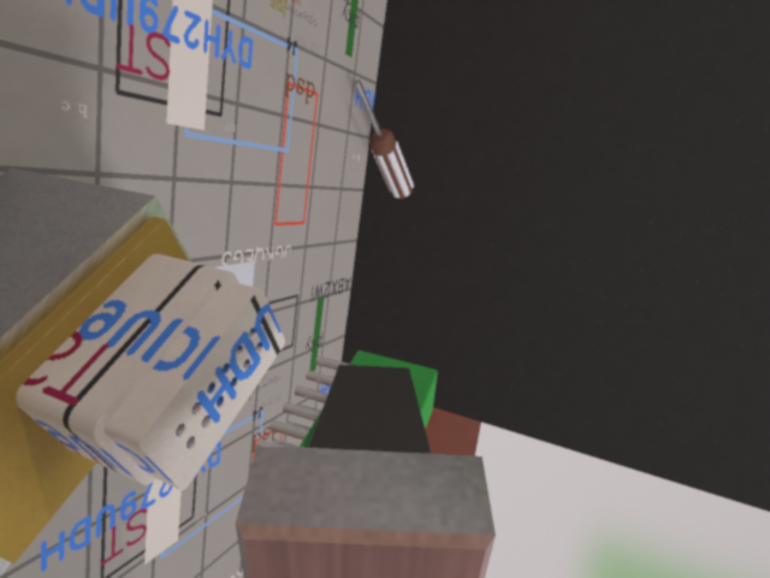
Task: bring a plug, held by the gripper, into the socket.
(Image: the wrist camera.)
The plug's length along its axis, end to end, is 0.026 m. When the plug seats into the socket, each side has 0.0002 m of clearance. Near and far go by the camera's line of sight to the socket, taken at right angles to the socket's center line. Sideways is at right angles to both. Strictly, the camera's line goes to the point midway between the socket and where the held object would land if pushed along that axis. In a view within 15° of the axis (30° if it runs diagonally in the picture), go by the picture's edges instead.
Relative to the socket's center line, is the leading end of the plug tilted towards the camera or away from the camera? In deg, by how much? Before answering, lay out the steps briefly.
If it were straight, the plug would be seen about 62° from end-on
It's seen about 70° from end-on
Its back end leans 70 - 62 = 8° away from the camera, so its leading end points towards the camera
Answer: towards, 8°

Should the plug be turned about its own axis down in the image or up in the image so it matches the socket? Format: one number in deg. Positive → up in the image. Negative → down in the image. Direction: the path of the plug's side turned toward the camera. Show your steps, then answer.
Across its leading end, its midline runs from [259, 454] to [317, 369]
Matched to the socket, that would run from [262, 465] to [316, 357]
So it's rolled about 17° up in the image
Answer: -17
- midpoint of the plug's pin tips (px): [291, 407]
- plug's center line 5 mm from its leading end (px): [314, 414]
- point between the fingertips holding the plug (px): [372, 402]
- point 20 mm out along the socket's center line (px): [303, 412]
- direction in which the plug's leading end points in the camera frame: [-0.95, -0.21, 0.25]
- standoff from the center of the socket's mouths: 17.1 mm
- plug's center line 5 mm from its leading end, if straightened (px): [312, 415]
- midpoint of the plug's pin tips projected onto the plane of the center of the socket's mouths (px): [224, 384]
